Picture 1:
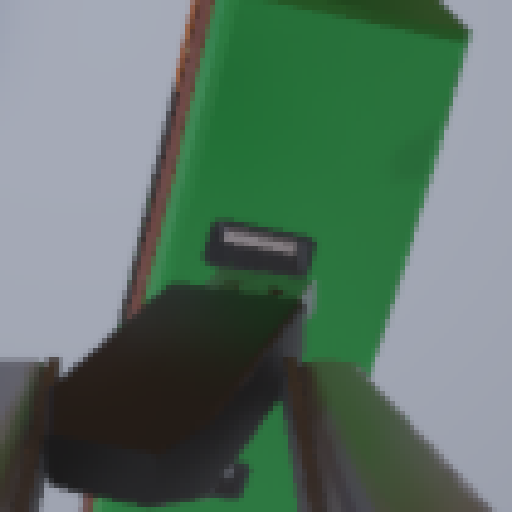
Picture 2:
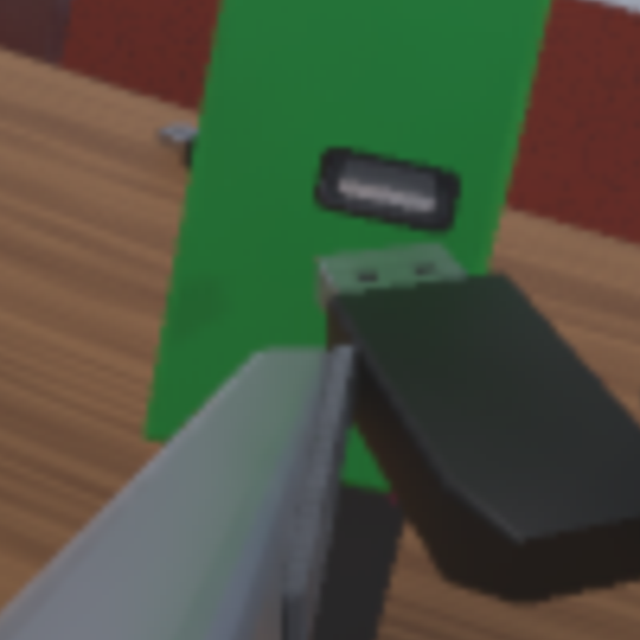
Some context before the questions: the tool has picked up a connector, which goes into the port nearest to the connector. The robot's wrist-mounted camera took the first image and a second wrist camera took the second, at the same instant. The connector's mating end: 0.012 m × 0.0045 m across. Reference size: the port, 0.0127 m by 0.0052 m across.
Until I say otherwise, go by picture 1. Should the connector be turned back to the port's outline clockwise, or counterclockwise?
clockwise
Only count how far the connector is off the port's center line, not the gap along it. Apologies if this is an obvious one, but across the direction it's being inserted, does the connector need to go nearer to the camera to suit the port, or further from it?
further
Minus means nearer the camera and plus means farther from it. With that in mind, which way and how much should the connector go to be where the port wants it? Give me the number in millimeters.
+2 mm
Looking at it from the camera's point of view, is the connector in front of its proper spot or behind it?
front
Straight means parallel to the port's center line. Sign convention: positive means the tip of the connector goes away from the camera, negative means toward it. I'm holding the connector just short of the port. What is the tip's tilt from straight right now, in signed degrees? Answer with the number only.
7
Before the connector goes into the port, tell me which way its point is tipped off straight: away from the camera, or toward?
Away
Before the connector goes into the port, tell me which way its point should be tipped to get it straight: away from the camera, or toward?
Toward
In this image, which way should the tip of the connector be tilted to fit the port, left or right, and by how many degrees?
Left, 19 degrees
